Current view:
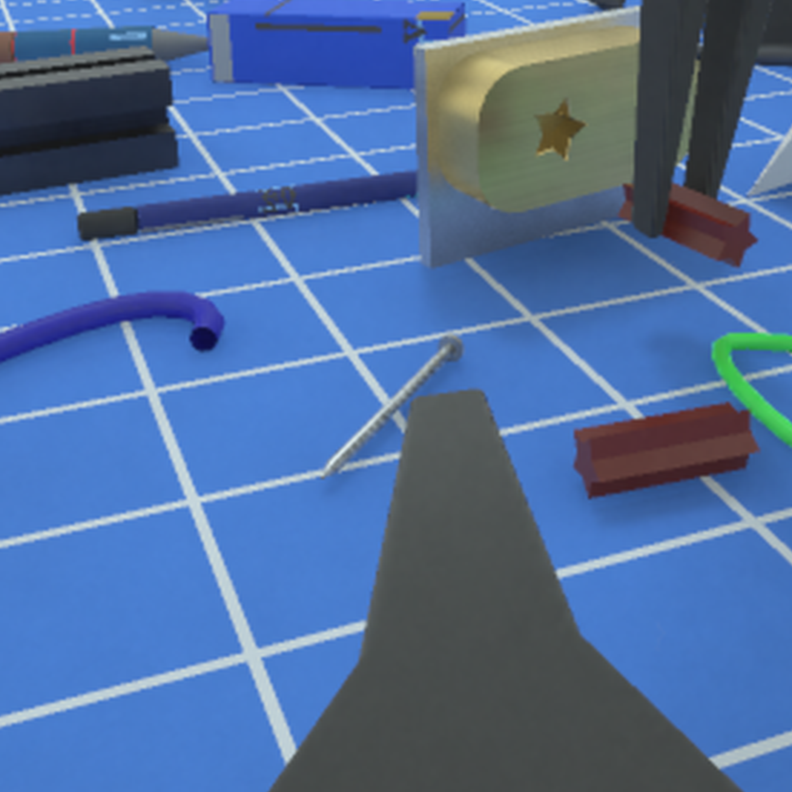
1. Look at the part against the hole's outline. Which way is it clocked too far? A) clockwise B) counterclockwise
A

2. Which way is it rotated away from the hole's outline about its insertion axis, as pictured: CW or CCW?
CW

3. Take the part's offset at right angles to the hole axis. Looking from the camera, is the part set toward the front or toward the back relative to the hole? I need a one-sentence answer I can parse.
It is set toward the back.

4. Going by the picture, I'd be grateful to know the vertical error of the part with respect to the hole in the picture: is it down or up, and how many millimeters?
Down, 7 mm

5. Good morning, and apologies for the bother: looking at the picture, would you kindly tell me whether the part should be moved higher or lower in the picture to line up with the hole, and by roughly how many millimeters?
Higher, by 7 mm
